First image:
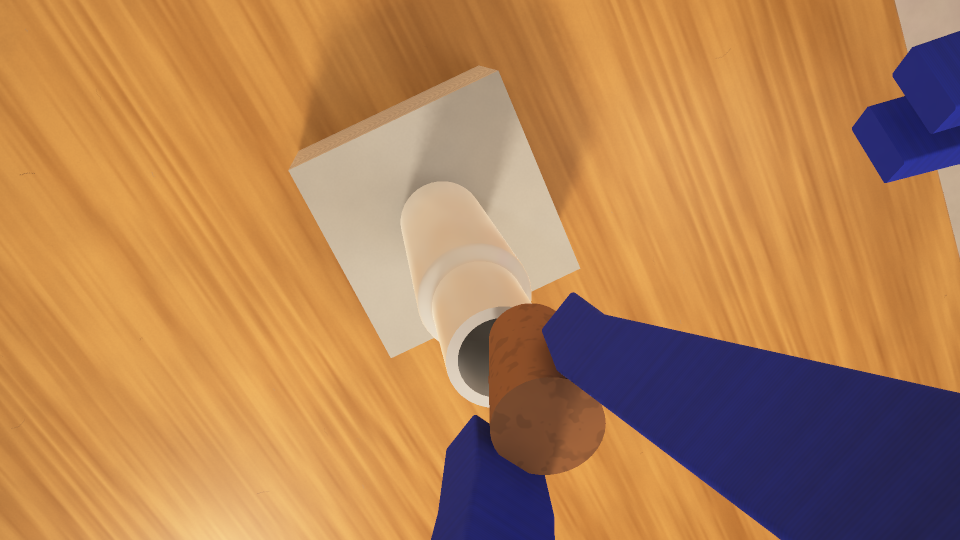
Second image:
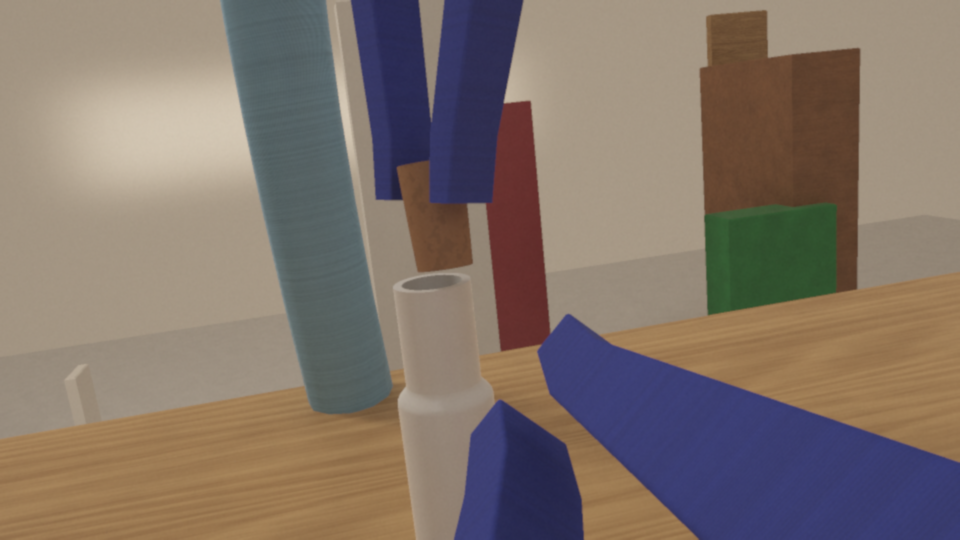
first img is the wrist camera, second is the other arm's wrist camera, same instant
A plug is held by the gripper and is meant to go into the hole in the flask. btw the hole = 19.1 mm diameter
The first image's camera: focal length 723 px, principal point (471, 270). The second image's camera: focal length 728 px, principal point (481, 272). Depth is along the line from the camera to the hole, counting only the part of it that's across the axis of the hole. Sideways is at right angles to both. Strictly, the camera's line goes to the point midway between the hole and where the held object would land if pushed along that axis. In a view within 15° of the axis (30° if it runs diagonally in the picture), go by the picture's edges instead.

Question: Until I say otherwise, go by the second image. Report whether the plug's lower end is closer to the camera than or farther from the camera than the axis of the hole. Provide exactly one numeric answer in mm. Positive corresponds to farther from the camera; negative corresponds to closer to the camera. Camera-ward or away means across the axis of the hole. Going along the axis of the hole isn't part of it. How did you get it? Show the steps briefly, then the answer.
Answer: The second image: tip at (445, 267), hole at (431, 282)
The first image: tip at (529, 339), hole at (501, 358)
Let g be the gap along the axis, d the offset away from the second image's camera, and s the offset to the right in the second image
s ≈ 4.6 mm
In the second image it looks 3.9 mm out along the axis: 0.97 g + 0.23 d = 3.9
In the first image it looks 7.0 mm across the axis (right is positive): -1.0 d + 0.07 s = 7.0
Solving: g = 5.6 mm, d = -6.7 mm
Answer: -6.7
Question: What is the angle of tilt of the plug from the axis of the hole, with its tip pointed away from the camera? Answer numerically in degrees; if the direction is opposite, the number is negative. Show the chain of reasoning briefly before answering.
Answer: If it were straight, the plug would be seen about 78° from end-on
It's seen about 86° from end-on
Its back end leans 86 - 78 = 8° farther from the camera, so its tip points closer to the camera
Answer: -8
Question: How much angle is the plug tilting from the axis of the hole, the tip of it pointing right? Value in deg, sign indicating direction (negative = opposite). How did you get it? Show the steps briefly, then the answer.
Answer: Tip at (445, 267)
30 mm back along its center line: (430, 168)
If it were straight, that would be at (433, 167)
The difference has a component of 3.4 px left
At about 3.39 px/mm, that's 3.4 / 3.39 = 1.0 mm
Its back end leans asin(1.0 / 30) = 2° that way, so its tip points right
Answer: 2
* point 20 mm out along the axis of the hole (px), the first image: (520, 402)
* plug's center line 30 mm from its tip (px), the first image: (546, 422)
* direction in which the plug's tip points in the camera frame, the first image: [-0.03, -0.38, 0.92]
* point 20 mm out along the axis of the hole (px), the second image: (424, 218)
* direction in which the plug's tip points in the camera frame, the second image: [0.14, 0.99, 0.09]
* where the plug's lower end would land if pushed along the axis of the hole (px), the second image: (447, 285)
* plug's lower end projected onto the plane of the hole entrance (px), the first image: (523, 329)
